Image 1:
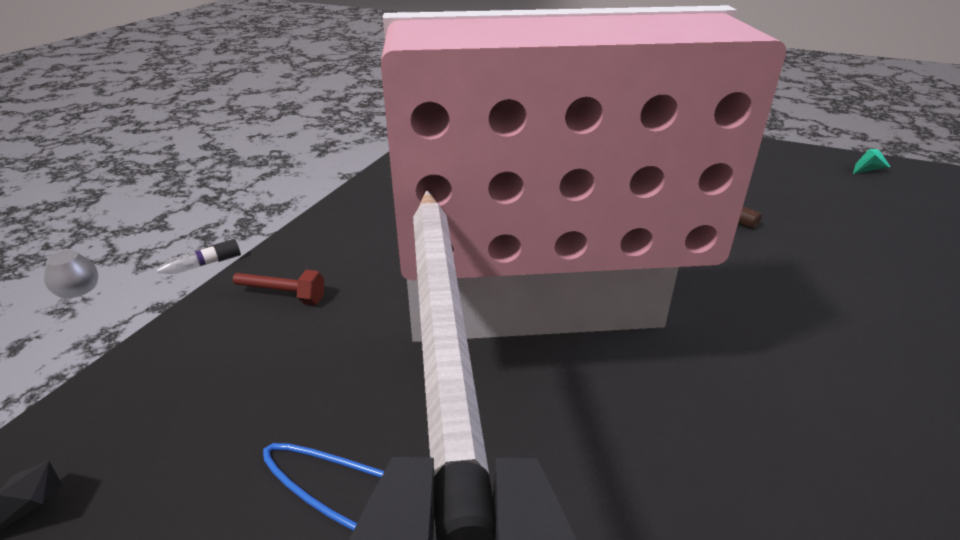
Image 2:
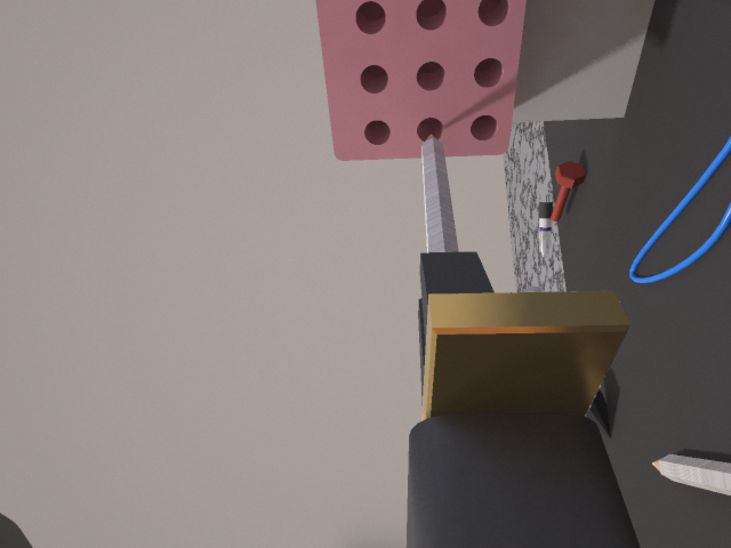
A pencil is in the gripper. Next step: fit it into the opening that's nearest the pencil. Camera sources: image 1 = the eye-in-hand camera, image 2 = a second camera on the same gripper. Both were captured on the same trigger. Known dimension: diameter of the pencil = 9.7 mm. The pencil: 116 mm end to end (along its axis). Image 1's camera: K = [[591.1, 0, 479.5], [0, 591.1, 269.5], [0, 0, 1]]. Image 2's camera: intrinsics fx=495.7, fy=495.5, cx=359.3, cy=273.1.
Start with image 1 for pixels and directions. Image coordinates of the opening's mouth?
(433, 190)
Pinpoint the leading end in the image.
(427, 192)
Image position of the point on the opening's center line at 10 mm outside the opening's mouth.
(434, 206)
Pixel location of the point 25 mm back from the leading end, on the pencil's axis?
(431, 233)
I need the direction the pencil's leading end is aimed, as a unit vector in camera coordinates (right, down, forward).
[-0.13, -0.57, 0.81]
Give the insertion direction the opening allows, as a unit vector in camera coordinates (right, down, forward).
[-0.08, -0.57, 0.82]
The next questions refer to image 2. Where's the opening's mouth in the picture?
(430, 130)
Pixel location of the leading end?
(431, 135)
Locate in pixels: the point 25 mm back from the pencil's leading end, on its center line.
(433, 159)
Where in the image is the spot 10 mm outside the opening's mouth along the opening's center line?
(431, 140)
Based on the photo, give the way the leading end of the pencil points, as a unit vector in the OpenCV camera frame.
[0.08, -0.60, 0.80]
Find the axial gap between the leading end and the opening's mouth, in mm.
0.2
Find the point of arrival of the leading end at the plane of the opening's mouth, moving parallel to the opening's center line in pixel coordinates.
(431, 135)
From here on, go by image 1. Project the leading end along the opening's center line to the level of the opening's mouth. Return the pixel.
(427, 192)
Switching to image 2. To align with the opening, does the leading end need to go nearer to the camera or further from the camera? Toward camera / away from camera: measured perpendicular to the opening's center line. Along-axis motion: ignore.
Nearer
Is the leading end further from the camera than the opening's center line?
Yes
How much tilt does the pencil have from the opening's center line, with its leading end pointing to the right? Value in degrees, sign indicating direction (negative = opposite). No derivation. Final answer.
-0.3
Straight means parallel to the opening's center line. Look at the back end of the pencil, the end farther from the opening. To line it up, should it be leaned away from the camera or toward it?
Away
